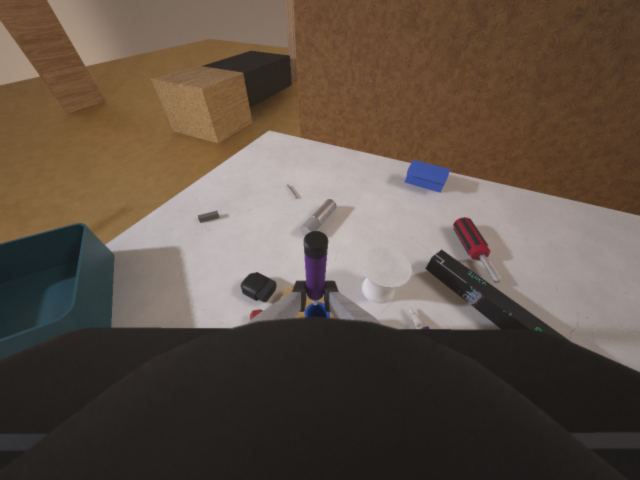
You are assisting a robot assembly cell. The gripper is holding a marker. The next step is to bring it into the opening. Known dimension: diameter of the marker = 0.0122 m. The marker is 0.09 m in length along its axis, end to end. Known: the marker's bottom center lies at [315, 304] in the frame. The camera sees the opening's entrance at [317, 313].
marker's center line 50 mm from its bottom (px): [315, 276]
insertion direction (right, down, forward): [-0.01, 0.68, 0.74]
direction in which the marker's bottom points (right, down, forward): [-0.02, 0.57, 0.82]
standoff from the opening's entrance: 16 mm
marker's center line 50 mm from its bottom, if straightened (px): [314, 266]
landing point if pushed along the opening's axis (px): [315, 313]
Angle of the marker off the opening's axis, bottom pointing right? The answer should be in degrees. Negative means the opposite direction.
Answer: 0
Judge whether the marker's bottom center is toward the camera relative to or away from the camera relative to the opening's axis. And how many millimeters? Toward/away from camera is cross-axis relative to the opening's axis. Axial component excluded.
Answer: 0 mm
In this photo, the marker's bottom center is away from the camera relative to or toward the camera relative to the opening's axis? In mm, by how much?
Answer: 0 mm
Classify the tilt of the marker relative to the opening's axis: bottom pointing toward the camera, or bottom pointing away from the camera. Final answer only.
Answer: away
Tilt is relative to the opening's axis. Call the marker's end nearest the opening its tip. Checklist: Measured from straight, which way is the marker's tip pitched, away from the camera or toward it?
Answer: The tip is pitched 8° away from the camera.
